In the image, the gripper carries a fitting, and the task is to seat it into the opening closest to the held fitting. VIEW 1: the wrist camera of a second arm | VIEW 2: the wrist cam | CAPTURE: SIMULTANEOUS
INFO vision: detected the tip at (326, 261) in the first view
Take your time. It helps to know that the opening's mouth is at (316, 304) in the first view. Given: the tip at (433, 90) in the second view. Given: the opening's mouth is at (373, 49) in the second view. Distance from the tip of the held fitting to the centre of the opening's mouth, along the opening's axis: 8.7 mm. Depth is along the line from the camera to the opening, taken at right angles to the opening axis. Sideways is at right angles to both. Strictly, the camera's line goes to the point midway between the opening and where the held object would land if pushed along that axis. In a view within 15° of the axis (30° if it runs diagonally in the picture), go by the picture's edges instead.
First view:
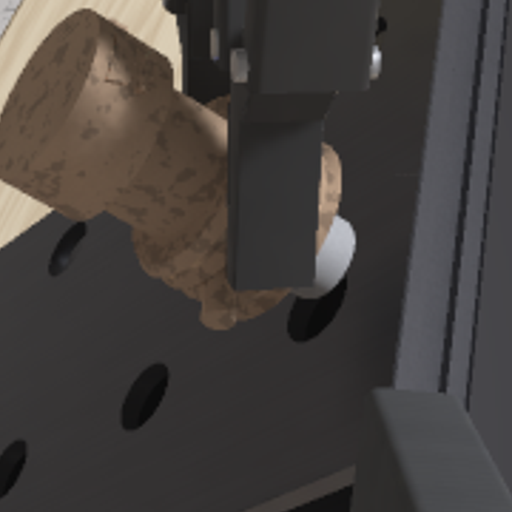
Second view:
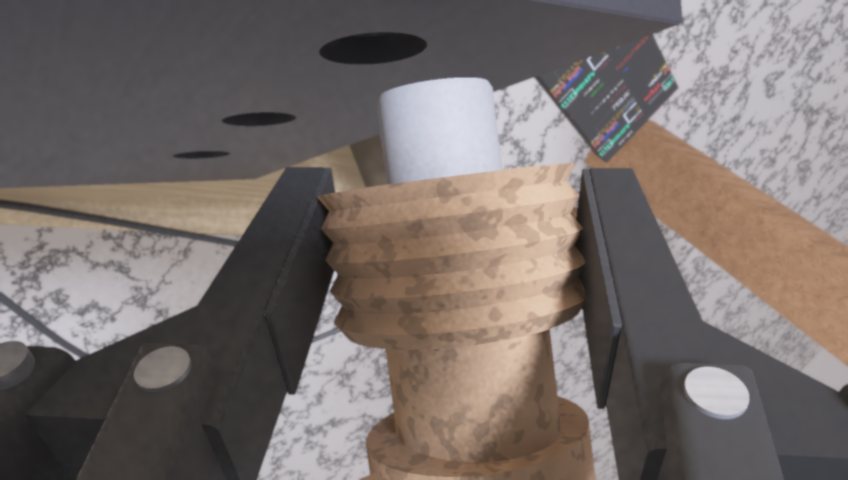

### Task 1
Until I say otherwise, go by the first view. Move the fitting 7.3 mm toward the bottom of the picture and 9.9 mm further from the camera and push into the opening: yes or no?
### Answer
No. Swing the fitting's rear end 3 degrees toward the top of the picture, pivoting on its tip. Then make that move, and guide it straight in.
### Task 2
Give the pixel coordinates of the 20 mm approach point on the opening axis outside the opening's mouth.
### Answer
(233, 249)
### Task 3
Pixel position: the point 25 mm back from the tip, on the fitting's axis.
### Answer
(213, 194)
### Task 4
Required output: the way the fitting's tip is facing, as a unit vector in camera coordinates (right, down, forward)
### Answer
[0.78, 0.39, 0.49]
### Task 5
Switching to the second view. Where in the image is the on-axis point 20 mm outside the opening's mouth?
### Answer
(386, 187)
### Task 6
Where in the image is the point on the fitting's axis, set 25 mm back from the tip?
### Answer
(457, 280)
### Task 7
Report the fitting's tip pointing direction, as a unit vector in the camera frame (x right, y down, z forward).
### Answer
[-0.13, -0.99, -0.05]
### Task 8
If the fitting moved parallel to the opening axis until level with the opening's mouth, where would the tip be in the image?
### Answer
(427, 23)
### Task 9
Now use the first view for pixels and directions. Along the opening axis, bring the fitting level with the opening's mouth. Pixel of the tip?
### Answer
(362, 285)
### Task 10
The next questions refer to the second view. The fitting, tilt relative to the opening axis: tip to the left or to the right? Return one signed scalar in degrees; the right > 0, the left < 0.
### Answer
-2
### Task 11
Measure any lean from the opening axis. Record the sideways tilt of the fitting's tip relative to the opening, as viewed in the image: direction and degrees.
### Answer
Left, 2°
